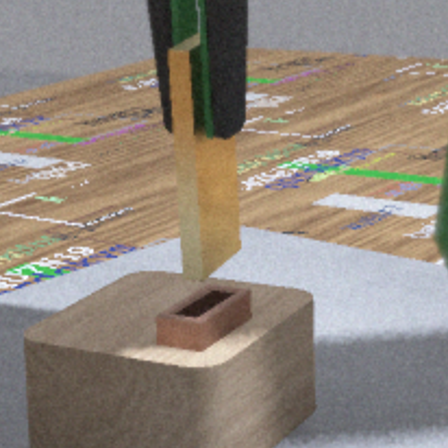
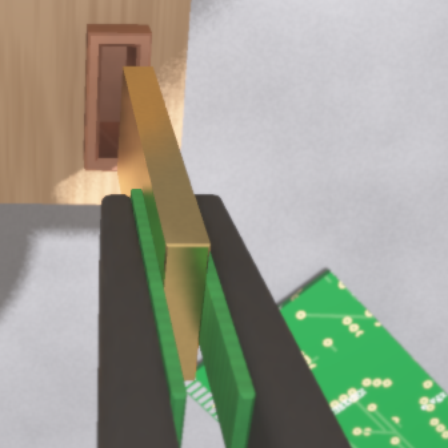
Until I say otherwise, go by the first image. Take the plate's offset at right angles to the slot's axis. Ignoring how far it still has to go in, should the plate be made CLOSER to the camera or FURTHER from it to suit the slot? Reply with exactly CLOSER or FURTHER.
FURTHER
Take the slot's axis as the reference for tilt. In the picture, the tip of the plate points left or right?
right
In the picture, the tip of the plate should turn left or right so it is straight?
left
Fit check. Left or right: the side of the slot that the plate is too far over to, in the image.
Right
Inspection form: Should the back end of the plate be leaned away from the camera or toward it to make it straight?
The back end should be leaned 6° away from the camera.
